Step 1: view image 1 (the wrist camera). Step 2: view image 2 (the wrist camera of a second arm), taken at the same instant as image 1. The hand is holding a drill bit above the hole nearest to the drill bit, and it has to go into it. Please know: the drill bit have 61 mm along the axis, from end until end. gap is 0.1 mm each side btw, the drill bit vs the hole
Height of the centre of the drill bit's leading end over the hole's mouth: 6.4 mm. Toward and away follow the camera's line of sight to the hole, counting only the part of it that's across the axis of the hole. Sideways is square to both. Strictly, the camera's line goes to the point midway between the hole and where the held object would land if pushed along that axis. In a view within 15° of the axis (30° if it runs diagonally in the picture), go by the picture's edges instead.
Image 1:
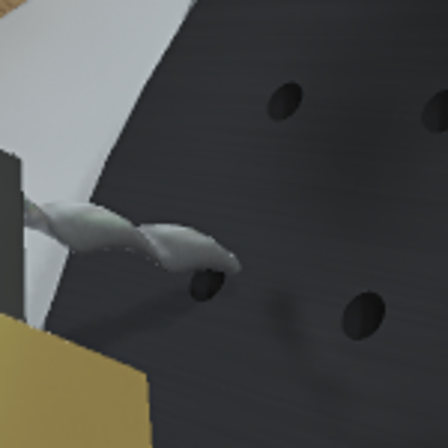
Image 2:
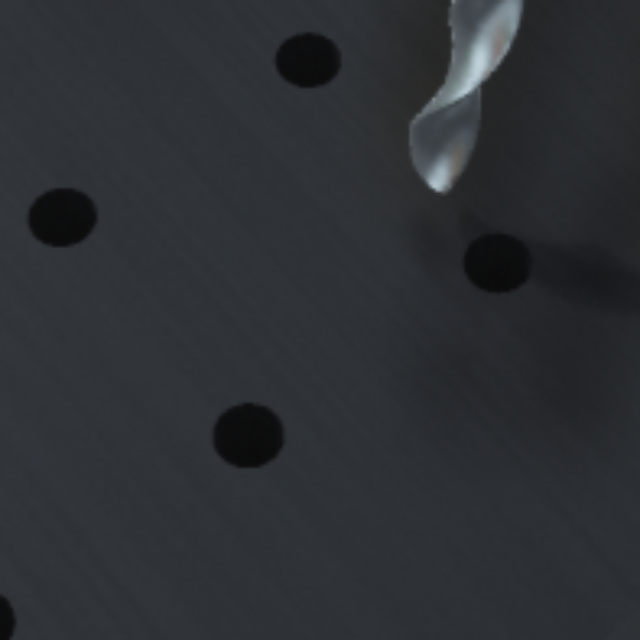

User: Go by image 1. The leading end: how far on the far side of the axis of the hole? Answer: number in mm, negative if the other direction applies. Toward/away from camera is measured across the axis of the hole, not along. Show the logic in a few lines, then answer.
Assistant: Image 1: leading end at [224, 261], hole at [207, 280]
Image 2: leading end at [430, 168], hole at [497, 262]
Let g be the gap along the axis, d the offset away from image 1's camera, and s the offset downward in image 1
s ≈ -3.4 mm
In image 1 it looks -0.5 mm out along the axis: 0.75 g + 0.67 d + 0.01 s = -0.5
In image 2 it looks 7.8 mm out along the axis: 0.51 g - 0.76 d + 0.41 s = 7.8
Solving: g = 6.4 mm, d = -7.8 mm
So: -7.8
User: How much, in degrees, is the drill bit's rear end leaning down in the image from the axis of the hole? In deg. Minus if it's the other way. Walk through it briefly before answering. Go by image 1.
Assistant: Leading end at [224, 261]
30 mm back along its center line: [40, 219]
If it were straight, that would be at [62, 146]
The difference has a component of 71.9 px down in the image
At about 8.9 px/mm, that's 71.9 / 8.9 = 8.1 mm
Its rear end leans asin(8.1 / 30) = 16° that way, so its leading end points up in the image
So: 16
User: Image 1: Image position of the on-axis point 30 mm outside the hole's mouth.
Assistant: [54, 176]
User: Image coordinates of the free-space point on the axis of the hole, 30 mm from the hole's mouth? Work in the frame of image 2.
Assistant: [514, 75]
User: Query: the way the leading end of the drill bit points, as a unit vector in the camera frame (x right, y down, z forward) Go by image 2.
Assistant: [-0.25, 0.71, 0.66]
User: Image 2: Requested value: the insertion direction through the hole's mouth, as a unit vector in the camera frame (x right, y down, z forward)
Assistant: [-0.04, 0.59, 0.81]
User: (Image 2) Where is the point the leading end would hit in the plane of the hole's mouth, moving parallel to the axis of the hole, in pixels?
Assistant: [428, 206]
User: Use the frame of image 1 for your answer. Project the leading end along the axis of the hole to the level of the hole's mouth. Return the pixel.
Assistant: [254, 282]
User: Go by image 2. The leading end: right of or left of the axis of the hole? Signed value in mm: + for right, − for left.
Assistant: -6.5
